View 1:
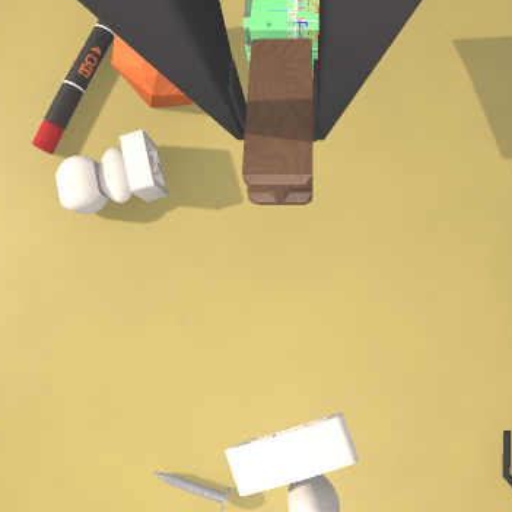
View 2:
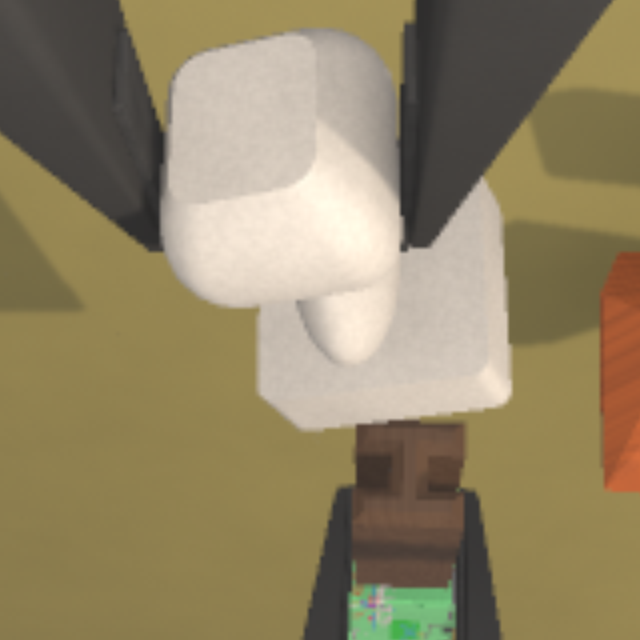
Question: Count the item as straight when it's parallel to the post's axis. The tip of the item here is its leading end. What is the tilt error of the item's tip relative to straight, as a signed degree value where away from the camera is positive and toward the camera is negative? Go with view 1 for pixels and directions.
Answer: +2°

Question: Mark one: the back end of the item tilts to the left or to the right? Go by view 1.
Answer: right

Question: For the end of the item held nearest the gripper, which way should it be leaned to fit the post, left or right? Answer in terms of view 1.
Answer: left

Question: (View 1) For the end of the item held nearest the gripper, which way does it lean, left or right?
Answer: right

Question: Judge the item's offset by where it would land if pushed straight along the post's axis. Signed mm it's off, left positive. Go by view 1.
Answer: -3.2 mm

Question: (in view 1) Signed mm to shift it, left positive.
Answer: 3.2 mm
